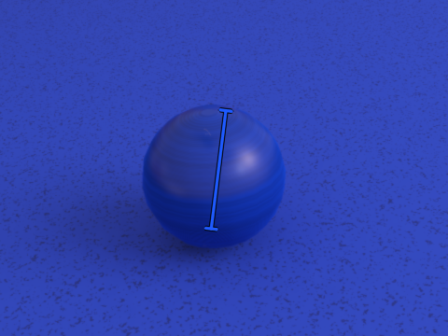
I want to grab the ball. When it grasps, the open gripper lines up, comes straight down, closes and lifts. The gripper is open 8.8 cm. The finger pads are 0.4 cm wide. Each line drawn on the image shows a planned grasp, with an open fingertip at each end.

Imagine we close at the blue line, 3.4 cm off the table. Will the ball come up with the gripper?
Yes.
